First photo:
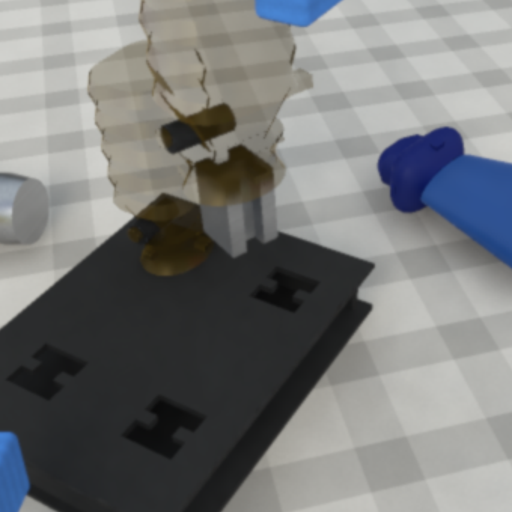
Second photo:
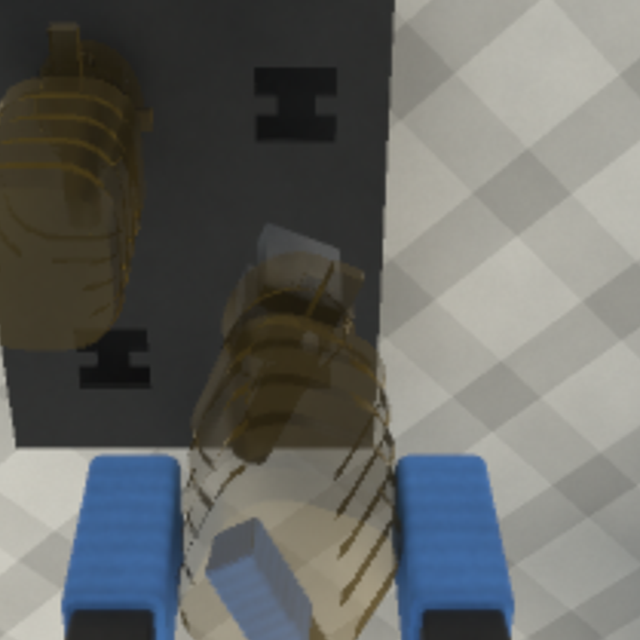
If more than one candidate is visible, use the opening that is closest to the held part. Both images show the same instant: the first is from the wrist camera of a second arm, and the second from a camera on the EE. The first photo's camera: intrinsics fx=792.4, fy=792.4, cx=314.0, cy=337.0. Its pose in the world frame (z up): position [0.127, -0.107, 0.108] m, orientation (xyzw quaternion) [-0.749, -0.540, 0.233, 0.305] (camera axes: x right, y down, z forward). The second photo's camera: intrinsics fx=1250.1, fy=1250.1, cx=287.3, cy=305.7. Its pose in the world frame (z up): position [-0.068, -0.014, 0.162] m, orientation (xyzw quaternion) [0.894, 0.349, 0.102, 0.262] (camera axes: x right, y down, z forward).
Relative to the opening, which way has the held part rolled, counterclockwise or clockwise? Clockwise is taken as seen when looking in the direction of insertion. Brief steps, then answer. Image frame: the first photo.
Across its tip, its midline runs from (219, 245) to (261, 226)
Matched to the opening, that would run from (226, 249) to (254, 222)
So it's rolled about 23° clockwise
Final answer: clockwise

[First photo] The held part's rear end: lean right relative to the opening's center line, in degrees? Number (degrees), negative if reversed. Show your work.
Tip at (240, 235)
30 mm back along its center line: (227, 104)
If it were straight, that would be at (227, 104)
The difference has a component of 0.0 px right
At about 5.47 px/mm, that's 0.0 / 5.47 = 0.0 mm
Its rear end leans asin(0.0 / 30) = 0° that way
Final answer: 0

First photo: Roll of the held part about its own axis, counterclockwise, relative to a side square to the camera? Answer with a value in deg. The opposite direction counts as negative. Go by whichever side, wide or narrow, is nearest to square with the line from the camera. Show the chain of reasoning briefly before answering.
Across its tip, its midline runs from (219, 245) to (261, 226)
Square to the camera, that would run from (215, 237) to (266, 233)
So it's rolled about 30° counterclockwise
Final answer: +30

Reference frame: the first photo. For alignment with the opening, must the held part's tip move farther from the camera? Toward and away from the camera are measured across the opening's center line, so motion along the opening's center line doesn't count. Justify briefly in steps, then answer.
The first photo: tip at (240, 235), opening at (285, 288)
The second photo: tip at (287, 264), opening at (295, 105)
Let g be the gap along the axis, d the offset away from the first photo's camera, and s the offset to the right in the first photo
s ≈ -9.0 mm
In the first photo it looks 11.7 mm out along the axis: 0.75 g + 0.66 d + 0.02 s = 11.7
In the second photo it looks 22.7 mm out along the axis: 0.4 g - 0.76 d - 0.51 s = 22.7
Solving: g = 25.2 mm, d = -10.6 mm
Final answer: yes

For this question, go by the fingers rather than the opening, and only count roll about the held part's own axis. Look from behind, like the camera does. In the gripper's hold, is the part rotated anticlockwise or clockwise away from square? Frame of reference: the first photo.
It's rotated clockwise by 23 degrees.

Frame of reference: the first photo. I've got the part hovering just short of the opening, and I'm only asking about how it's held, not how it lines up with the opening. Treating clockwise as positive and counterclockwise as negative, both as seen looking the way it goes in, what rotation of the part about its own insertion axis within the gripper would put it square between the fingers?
-23°
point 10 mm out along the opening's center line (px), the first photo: (283, 256)
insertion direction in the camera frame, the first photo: [0.02, 0.71, 0.71]
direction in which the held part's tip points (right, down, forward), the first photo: [0.02, 0.71, 0.71]
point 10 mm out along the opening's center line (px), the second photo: (296, 132)
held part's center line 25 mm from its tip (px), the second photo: (287, 365)
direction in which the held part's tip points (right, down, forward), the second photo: [0.00, -0.54, 0.84]
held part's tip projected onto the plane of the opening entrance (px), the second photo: (287, 185)
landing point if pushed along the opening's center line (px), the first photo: (249, 321)
